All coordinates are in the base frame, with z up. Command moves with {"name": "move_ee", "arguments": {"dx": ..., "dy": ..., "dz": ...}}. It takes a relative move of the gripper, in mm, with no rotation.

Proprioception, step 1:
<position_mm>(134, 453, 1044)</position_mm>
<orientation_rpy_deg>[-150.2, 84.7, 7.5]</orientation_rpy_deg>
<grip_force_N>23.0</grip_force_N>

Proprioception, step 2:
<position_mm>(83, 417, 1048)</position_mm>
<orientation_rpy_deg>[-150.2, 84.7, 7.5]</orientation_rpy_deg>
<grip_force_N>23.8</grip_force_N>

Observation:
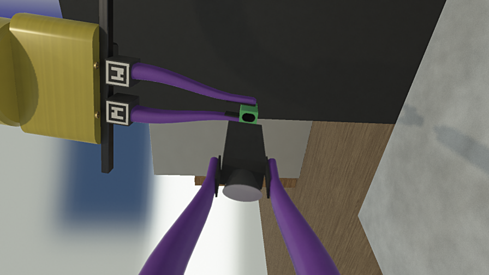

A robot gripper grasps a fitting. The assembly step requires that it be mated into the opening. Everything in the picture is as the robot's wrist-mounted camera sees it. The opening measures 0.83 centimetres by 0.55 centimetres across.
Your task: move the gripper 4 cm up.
{"name": "move_ee", "arguments": {"dx": 0, "dy": 0, "dz": 40}}
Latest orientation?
[-150.2, 84.7, 7.5]
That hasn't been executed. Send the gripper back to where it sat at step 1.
{"name": "move_ee", "arguments": {"dx": 51, "dy": 36, "dz": -4}}
